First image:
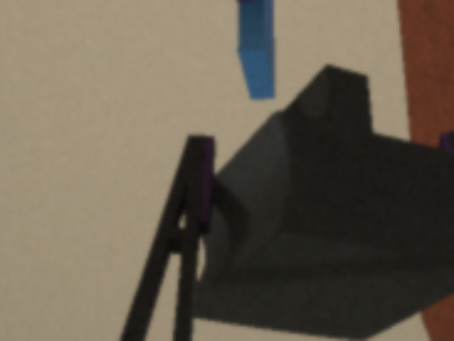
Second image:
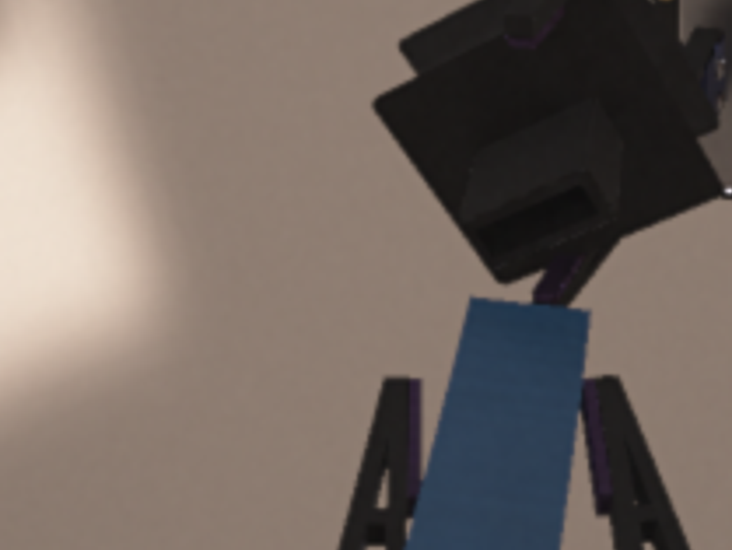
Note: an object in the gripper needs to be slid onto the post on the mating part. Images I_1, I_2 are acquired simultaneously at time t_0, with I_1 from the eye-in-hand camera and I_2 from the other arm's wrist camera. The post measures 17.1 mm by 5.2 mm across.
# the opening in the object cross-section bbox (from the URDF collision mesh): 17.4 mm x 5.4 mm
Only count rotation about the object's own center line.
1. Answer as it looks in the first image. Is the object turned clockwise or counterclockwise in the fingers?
clockwise
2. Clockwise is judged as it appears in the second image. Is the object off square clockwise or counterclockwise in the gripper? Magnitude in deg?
26° counterclockwise
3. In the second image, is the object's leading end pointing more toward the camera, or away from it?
toward
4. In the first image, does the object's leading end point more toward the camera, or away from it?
away
